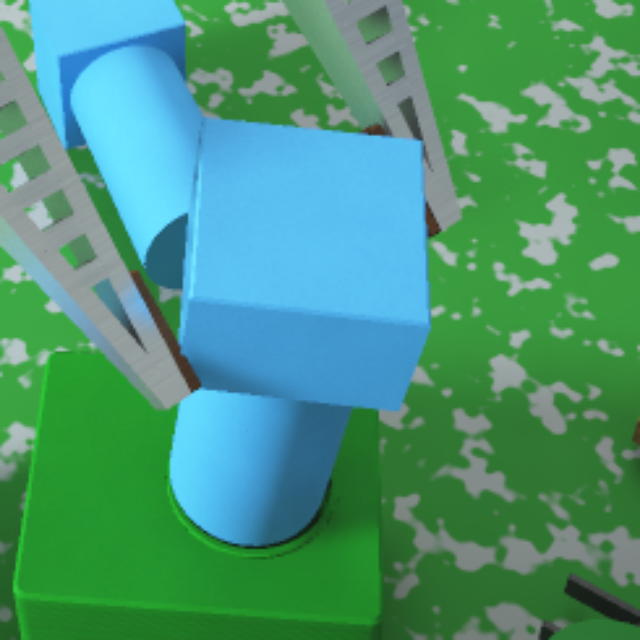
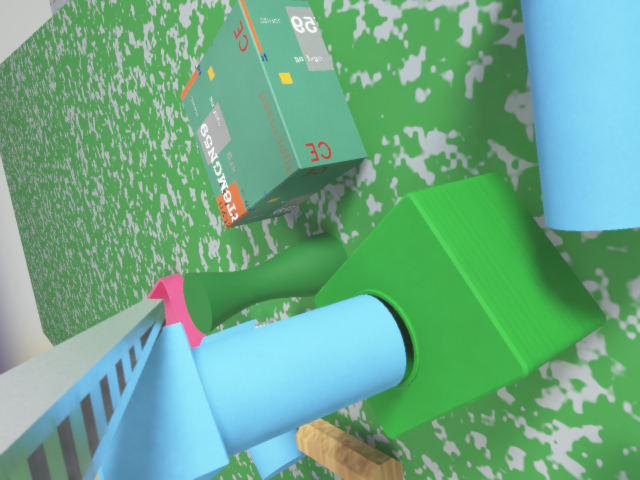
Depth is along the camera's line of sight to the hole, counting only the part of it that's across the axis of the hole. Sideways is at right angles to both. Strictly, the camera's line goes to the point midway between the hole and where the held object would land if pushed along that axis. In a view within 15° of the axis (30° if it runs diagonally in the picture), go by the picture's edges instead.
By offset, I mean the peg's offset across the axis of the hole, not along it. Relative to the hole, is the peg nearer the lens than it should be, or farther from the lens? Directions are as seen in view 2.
Nearer
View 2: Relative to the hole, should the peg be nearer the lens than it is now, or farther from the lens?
Farther
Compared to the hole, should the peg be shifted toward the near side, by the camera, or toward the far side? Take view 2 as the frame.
Toward the far side, 1.0 mm.
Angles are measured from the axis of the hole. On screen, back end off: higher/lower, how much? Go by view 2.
Higher, 4°
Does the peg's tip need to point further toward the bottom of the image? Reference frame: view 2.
No
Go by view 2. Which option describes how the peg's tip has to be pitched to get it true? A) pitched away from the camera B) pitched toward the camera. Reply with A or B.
A
